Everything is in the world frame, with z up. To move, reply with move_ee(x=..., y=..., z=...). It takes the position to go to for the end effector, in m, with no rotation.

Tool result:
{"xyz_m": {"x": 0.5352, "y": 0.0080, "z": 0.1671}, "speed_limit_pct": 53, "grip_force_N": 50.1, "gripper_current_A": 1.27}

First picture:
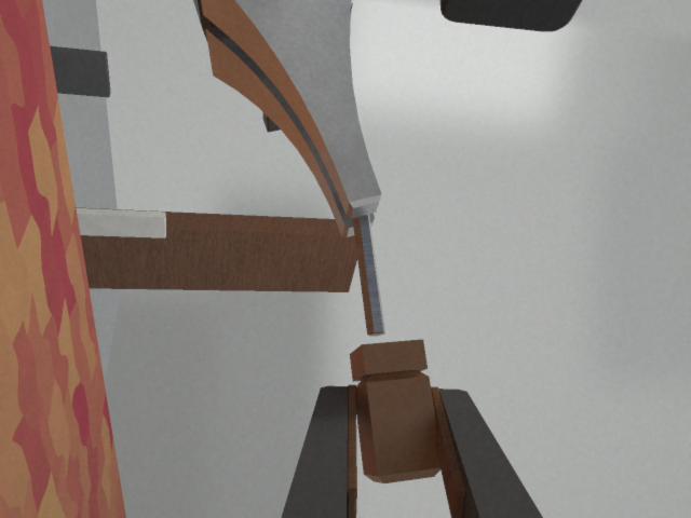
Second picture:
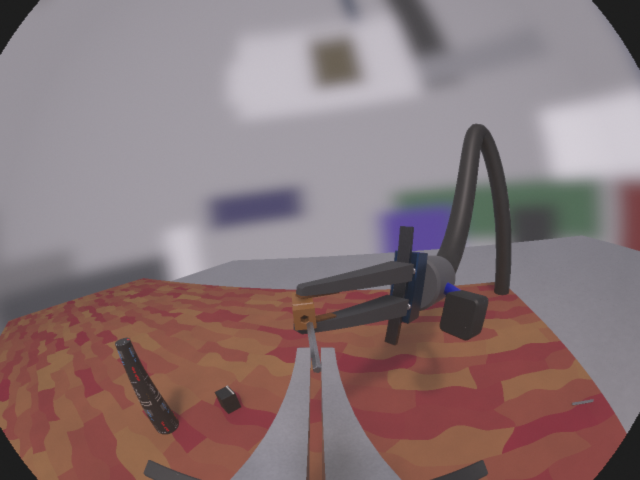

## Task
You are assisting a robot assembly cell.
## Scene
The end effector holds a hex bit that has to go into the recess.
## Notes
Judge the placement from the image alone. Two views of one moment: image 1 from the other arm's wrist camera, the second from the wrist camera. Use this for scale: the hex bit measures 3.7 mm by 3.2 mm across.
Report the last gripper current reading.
1.27 A
